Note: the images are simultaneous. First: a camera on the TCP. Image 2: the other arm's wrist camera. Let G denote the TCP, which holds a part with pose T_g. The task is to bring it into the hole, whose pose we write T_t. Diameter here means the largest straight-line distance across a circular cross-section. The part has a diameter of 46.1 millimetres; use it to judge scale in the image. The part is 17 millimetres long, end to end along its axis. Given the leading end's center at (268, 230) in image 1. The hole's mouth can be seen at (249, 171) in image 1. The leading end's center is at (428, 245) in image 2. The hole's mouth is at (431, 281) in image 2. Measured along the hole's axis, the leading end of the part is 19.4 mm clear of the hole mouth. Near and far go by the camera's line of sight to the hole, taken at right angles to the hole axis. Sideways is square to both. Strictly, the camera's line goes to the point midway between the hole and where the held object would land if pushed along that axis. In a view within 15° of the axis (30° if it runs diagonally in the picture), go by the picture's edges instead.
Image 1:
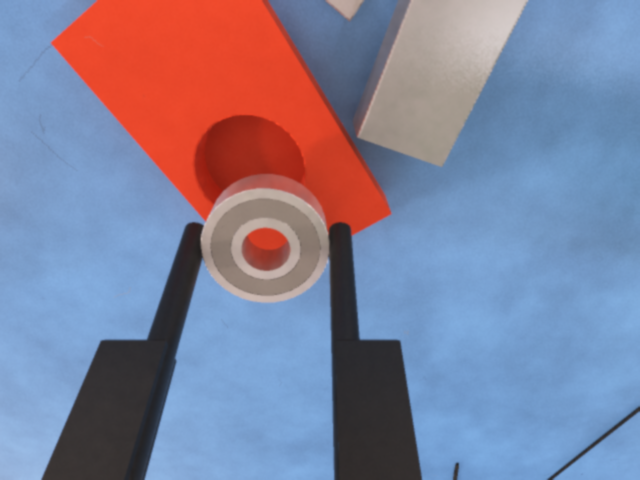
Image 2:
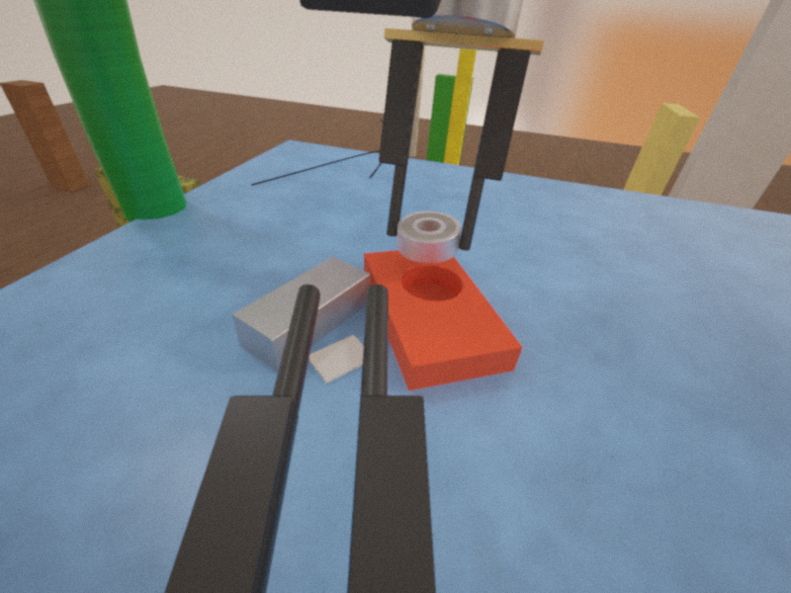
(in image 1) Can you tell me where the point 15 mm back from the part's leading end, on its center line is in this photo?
(266, 247)
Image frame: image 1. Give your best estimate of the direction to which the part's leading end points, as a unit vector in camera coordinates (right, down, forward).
[-0.06, -0.43, 0.90]
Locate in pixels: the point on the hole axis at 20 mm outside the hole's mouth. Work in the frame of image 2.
(435, 258)
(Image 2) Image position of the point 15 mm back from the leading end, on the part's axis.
(428, 228)
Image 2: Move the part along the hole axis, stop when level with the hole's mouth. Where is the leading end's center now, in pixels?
(425, 267)
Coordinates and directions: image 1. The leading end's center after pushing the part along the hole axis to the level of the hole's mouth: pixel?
(273, 209)
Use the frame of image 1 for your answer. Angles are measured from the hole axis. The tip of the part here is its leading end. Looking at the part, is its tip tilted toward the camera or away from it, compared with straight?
away
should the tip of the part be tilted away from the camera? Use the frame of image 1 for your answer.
no
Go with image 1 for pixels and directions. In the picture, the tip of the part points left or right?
left
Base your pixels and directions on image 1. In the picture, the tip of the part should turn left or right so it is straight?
right
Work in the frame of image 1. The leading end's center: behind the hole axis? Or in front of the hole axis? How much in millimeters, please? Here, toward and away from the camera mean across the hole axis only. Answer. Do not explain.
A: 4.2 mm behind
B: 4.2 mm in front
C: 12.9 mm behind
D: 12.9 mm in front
C
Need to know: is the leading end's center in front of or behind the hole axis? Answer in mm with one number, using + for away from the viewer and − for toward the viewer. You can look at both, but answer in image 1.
12.9
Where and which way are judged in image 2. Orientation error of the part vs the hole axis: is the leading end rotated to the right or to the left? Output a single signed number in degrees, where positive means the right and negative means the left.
4
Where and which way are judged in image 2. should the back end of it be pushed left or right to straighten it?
right
